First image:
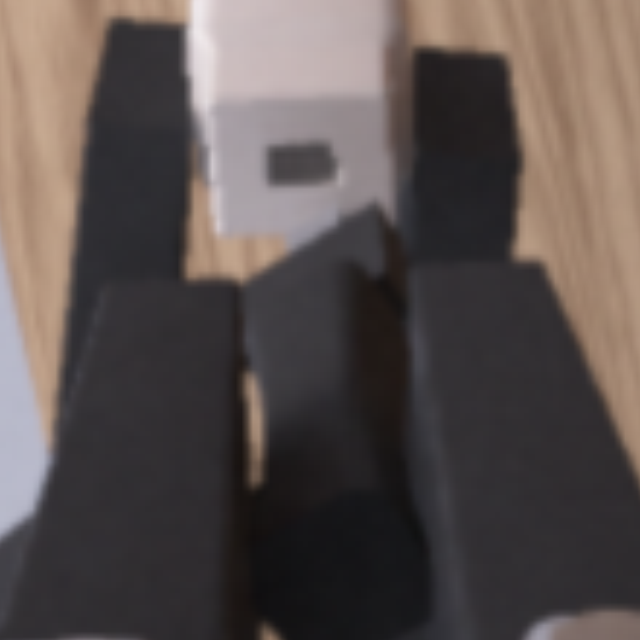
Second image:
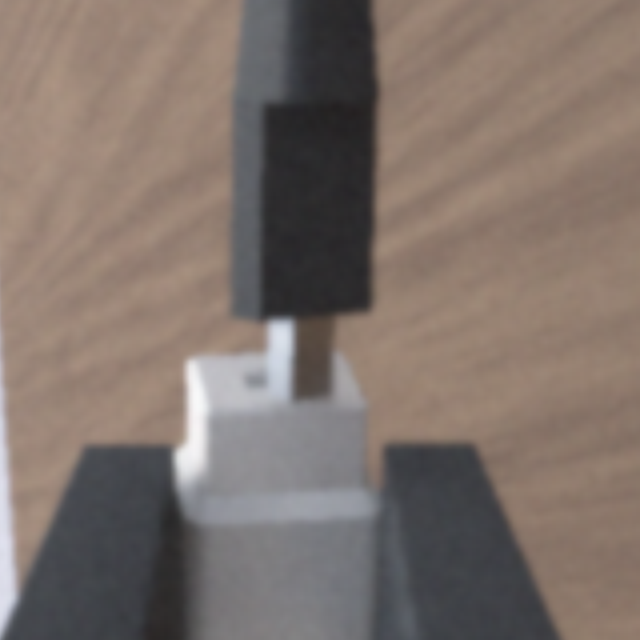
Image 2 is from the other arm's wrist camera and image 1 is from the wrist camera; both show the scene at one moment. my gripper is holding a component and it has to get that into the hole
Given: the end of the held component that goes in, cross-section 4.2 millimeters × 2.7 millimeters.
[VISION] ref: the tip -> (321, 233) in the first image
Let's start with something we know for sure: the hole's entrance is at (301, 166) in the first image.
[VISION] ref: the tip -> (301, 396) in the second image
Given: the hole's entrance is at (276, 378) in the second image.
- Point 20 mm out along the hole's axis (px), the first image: (298, 318)
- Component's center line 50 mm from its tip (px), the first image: (337, 516)
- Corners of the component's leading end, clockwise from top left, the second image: (268, 397), (311, 391), (333, 396), (290, 402)
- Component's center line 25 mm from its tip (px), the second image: (307, 53)
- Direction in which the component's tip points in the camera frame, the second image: [-0.01, 0.96, 0.29]
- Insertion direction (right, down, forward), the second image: [-0.01, 0.87, 0.50]
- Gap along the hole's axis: 0.6 mm
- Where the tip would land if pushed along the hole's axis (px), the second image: (300, 404)
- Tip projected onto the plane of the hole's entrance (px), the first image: (321, 229)

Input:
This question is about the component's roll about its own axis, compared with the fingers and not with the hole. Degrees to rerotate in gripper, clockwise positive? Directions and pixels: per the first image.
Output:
+29.4°

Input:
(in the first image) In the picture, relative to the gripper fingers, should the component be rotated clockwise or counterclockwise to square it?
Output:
It should be rotated clockwise.

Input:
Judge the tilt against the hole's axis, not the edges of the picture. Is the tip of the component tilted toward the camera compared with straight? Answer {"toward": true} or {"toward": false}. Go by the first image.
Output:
{"toward": false}

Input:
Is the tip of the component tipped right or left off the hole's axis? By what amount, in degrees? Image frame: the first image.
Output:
Left, 1.0 degrees

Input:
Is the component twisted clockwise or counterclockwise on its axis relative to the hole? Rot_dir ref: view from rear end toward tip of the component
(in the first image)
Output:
Counterclockwise

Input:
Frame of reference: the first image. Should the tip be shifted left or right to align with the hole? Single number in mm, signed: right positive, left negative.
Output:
-1.5

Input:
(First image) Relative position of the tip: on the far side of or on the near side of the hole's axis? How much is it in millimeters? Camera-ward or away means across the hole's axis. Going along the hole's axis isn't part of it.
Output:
Far side, 5.1 mm

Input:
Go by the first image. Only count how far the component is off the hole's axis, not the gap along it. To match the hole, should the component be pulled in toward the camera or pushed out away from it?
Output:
Pulled in

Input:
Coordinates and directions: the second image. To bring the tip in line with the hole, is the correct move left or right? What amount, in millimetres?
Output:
Left, 1.9 mm

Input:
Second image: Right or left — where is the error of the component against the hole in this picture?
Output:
Right
